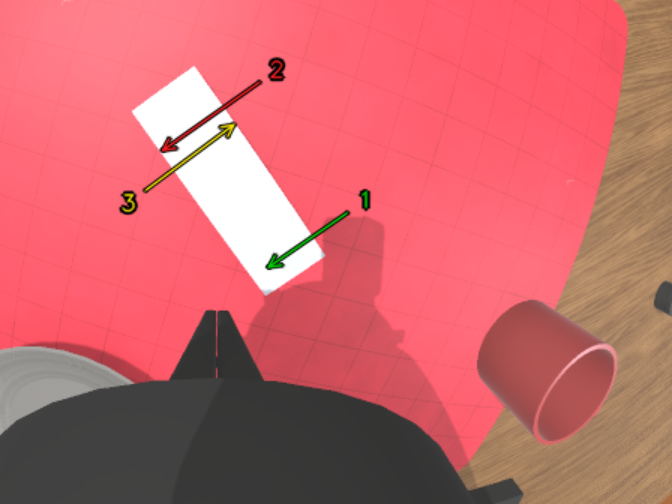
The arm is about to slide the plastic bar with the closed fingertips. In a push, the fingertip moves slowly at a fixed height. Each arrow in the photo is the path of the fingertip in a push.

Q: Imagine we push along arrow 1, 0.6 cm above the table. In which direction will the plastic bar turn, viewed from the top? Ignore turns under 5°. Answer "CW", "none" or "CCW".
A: CW
